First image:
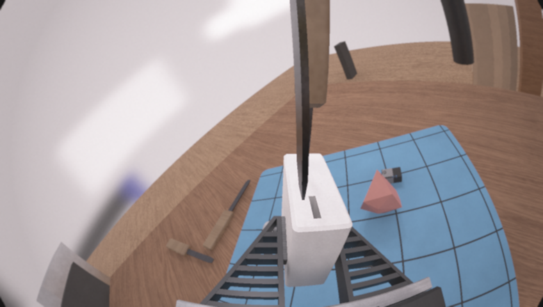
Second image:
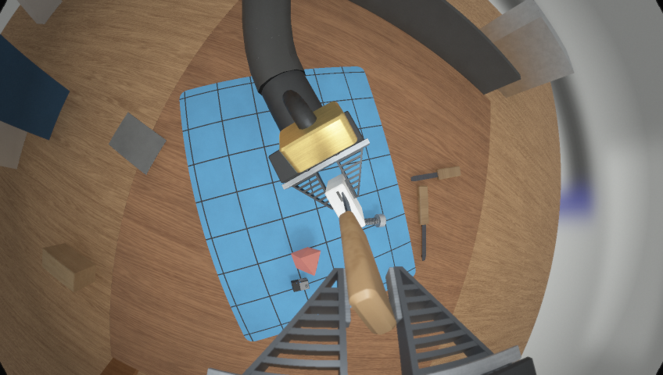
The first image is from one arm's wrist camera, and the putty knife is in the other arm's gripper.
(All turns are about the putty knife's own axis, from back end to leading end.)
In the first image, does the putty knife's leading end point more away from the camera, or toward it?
away

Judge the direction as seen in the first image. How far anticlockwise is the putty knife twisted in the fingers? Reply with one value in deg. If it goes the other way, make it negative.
31
